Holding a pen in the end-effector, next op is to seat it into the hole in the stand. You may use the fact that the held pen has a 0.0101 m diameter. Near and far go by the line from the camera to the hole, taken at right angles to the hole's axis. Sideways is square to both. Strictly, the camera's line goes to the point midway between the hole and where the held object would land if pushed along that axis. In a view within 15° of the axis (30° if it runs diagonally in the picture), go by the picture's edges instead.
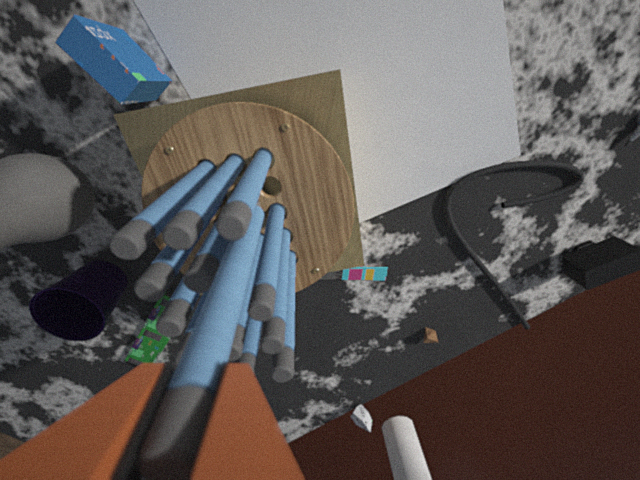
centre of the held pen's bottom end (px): (258, 200)
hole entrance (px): (270, 187)
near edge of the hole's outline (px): (273, 177)
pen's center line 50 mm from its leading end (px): (244, 242)
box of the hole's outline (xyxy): [259, 177, 280, 197]
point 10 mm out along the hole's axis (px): (268, 192)
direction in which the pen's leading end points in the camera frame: [-0.06, -0.46, 0.88]
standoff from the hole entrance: 32.1 mm
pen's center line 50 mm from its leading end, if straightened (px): (243, 243)
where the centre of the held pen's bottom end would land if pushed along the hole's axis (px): (263, 183)
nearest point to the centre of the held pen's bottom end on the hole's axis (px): (265, 205)

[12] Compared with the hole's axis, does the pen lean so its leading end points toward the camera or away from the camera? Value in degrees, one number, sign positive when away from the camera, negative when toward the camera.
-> 0

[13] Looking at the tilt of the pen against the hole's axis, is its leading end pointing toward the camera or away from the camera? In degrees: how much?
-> 0 degrees

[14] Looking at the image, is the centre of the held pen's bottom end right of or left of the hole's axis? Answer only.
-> left

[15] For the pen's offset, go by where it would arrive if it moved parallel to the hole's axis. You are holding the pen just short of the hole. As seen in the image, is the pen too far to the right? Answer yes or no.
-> No

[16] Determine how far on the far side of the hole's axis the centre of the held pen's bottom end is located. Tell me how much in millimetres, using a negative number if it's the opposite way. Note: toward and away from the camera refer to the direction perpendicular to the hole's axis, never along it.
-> -1.2
